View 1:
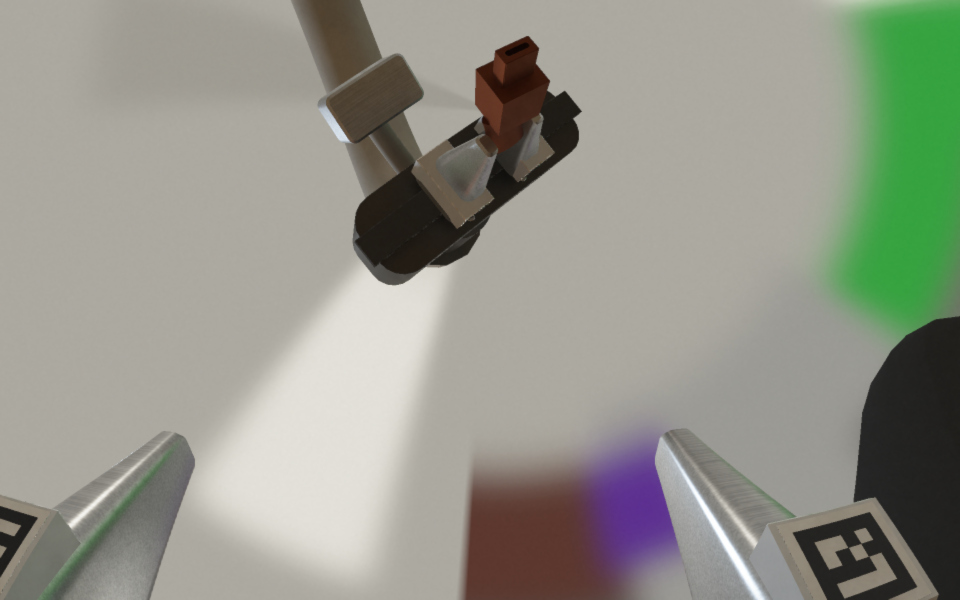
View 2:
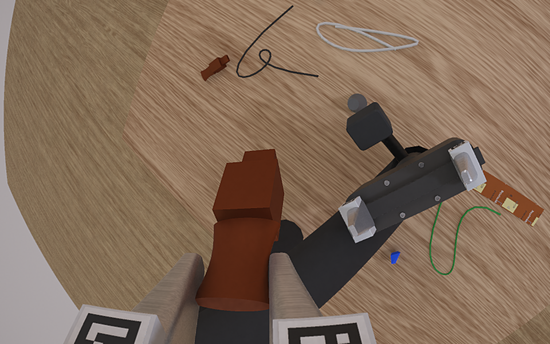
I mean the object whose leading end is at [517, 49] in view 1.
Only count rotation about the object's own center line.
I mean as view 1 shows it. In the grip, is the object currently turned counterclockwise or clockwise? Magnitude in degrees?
9° clockwise
